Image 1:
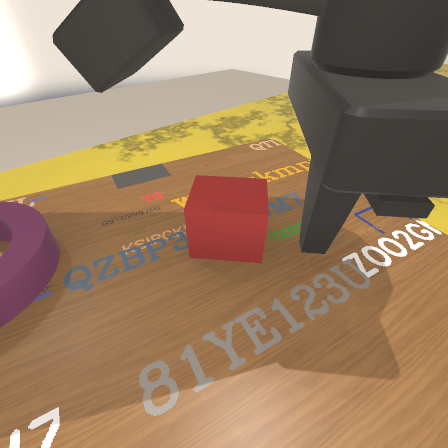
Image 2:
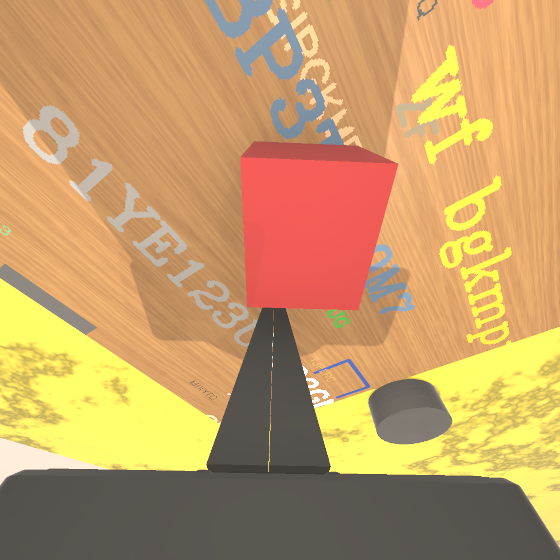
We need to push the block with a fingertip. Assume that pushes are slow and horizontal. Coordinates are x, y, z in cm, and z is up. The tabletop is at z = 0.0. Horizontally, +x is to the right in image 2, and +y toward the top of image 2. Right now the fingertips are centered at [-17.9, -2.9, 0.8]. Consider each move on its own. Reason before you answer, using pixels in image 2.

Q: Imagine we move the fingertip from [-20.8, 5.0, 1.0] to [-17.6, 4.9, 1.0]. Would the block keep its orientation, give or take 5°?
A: Center of mass: [304, 223]
Path: [199, 170] to [278, 173]
Looking along the push, its line passes 1.6 cm left of the center of mass.
Pushing on the left turns it clockwise.
Answer: No.

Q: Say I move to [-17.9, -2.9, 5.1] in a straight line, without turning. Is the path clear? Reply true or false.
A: Path of the gripper's tip: [273, 313] to [271, 378]
Height above the table: 0.8 cm to 5.1 cm
Nothing is in the way.
Answer: true
